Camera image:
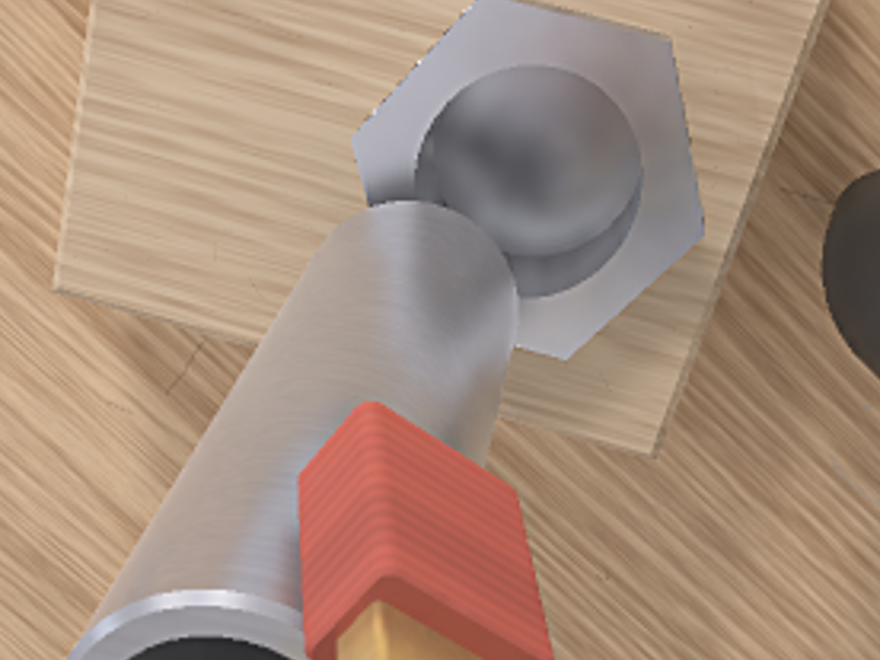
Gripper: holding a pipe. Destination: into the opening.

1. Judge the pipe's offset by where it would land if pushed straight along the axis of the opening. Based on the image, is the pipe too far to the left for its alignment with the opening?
Yes
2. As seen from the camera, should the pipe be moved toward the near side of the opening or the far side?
near
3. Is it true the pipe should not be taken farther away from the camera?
Yes
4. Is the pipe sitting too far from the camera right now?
Yes
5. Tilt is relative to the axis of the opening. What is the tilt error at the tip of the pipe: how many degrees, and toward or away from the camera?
1.7° toward the camera
